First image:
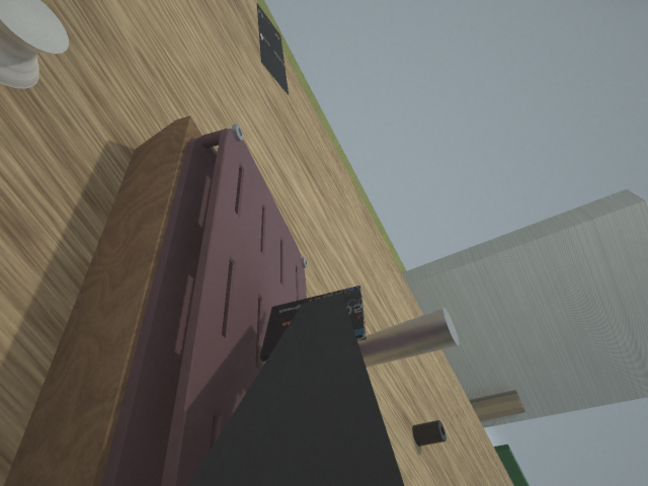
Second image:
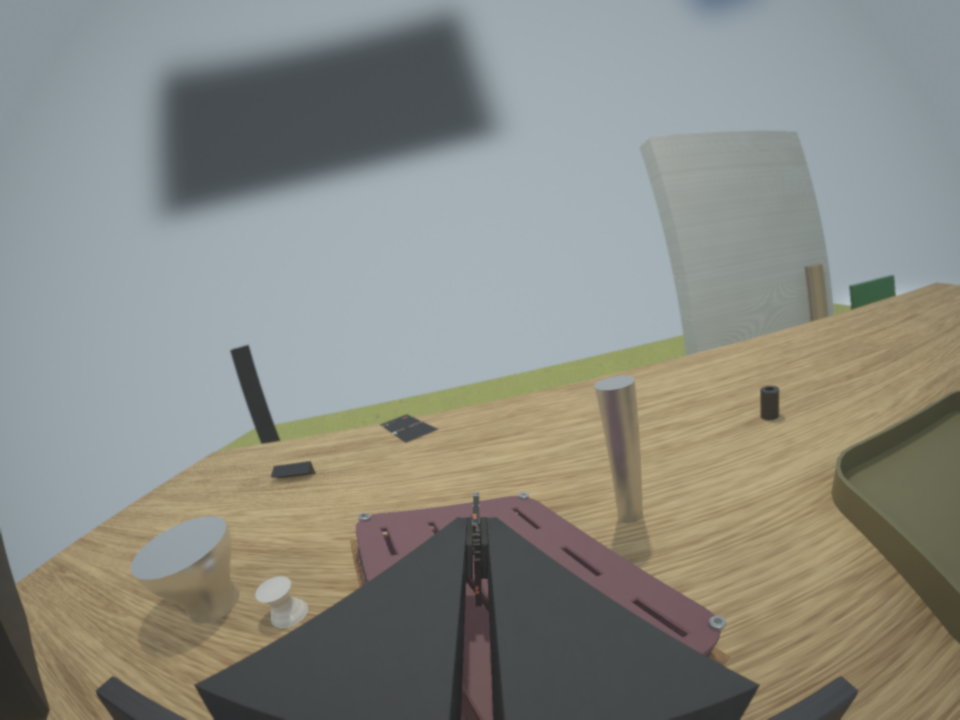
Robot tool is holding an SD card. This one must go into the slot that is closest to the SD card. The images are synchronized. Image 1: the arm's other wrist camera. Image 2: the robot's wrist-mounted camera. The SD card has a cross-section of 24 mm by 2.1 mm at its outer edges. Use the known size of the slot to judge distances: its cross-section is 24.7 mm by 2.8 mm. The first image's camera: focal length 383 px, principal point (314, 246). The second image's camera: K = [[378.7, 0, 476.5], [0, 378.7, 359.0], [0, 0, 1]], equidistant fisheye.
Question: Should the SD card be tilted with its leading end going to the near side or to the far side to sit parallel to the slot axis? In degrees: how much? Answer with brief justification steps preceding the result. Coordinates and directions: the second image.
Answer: If it were straight, the SD card would be seen about 53° from end-on
It's seen about 53° from end-on
Its tail end leans 53 - 53 = 0°
So: 0°
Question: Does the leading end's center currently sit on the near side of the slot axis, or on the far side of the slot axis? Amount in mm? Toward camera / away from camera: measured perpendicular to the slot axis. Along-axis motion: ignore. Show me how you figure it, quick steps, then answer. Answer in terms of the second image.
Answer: The second image: leading end at (478, 585), slot at (477, 589)
The first image: leading end at (267, 332), slot at (259, 330)
Let g be the gap along the axis, d the offset away from the second image's camera, and s the offset to the right in the second image
s ≈ 0.5 mm
In the second image it looks 1.5 mm out along the axis: 0.79 g + 0.62 d = 1.5
In the first image it looks 1.1 mm across the axis (down is positive): -0.6 d + 0.8 s = 1.1
Solving: g = 2.8 mm, d = -1.2 mm
So: 1.2 mm to the near side
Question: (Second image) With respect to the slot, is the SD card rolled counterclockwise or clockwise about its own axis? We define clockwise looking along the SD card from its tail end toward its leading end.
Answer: Clockwise
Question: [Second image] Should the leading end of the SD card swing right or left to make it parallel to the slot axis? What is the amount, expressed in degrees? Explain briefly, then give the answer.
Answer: Leading end at (478, 585)
30 mm back along its center line: (476, 511)
If it were straight, that would be at (481, 511)
The difference has a component of 5.1 px left
At about 3.16 px/mm, that's 5.1 / 3.16 = 1.6 mm
Its tail end leans asin(1.6 / 30) = 3° that way, so its leading end points right
So: 3° left
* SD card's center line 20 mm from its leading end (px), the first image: (326, 318)
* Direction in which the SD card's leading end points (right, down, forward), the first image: [-0.95, 0.26, 0.20]
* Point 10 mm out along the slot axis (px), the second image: (478, 567)
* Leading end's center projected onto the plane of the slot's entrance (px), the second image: (478, 591)
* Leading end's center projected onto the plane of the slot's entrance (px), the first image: (259, 333)
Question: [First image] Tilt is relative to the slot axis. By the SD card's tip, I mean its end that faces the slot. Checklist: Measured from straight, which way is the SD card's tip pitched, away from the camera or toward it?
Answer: The tip is pitched 2° away from the camera.
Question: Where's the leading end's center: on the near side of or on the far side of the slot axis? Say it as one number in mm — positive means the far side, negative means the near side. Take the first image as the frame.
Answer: -0.6
